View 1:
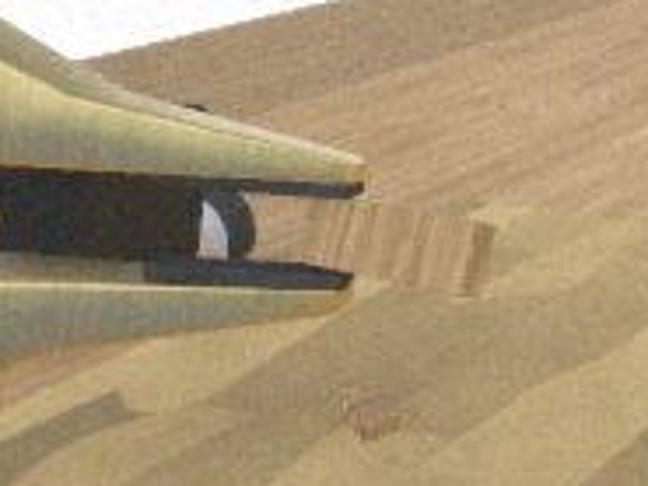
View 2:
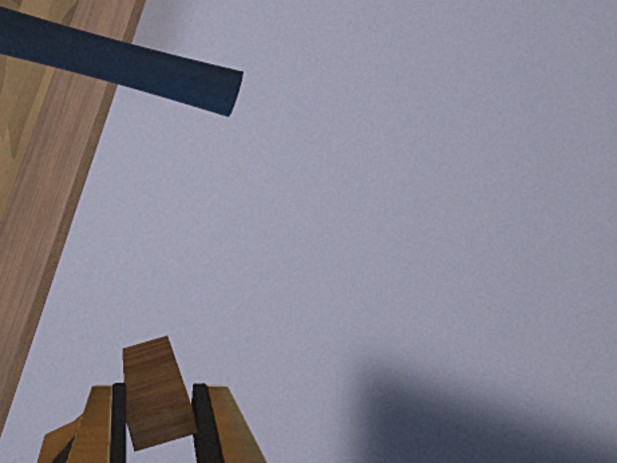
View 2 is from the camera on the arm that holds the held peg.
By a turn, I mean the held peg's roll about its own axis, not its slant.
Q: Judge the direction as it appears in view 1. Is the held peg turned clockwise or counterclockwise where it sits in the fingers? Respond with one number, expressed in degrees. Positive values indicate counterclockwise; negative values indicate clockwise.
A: -16
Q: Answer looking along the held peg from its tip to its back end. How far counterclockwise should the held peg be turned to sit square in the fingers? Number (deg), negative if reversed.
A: 16
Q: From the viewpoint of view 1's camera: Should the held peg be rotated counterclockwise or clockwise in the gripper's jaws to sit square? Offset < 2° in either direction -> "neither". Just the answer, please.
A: counterclockwise
